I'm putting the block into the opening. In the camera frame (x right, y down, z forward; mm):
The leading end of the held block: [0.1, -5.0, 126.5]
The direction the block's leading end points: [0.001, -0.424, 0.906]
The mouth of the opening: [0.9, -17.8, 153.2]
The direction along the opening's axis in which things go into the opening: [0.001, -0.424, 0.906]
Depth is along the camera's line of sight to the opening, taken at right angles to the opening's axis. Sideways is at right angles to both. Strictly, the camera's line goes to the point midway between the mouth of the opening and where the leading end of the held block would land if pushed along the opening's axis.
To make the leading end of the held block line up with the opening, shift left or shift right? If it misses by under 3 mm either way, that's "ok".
ok
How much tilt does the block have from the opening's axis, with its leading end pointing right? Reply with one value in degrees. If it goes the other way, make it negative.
0
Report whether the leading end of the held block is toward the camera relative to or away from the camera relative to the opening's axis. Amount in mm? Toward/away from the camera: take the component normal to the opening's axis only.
0.2 mm away
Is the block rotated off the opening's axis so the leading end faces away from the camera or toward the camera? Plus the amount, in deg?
0°
